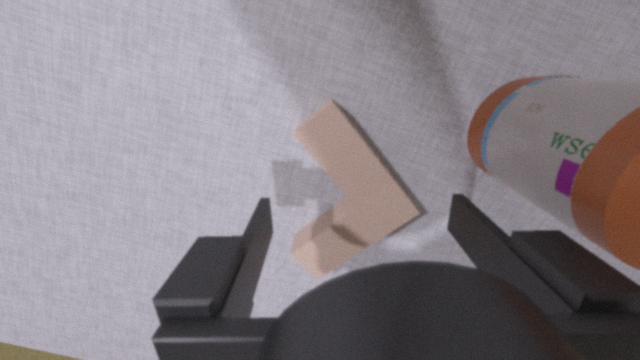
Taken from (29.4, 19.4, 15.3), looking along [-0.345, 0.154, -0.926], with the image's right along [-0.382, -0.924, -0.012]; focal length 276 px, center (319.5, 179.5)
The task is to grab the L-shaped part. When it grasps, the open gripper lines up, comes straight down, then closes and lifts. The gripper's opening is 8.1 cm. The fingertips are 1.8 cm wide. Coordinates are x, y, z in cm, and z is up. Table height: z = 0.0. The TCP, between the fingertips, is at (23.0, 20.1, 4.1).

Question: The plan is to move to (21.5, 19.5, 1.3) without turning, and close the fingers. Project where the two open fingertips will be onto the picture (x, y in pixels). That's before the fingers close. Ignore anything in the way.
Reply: (301, 208) and (445, 205)

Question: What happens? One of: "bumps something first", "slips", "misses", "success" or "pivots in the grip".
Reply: success

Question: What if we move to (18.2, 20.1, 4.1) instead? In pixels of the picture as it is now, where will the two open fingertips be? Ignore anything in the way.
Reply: (312, 288) and (469, 286)

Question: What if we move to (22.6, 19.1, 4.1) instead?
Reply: (296, 213) and (473, 209)

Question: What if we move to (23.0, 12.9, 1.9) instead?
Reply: (410, 144) and (577, 140)

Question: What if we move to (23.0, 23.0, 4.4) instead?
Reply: (216, 237) and (389, 234)

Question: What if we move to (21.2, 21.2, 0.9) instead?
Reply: (279, 218) and (415, 215)

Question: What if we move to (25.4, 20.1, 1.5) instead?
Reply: (260, 152) and (417, 148)
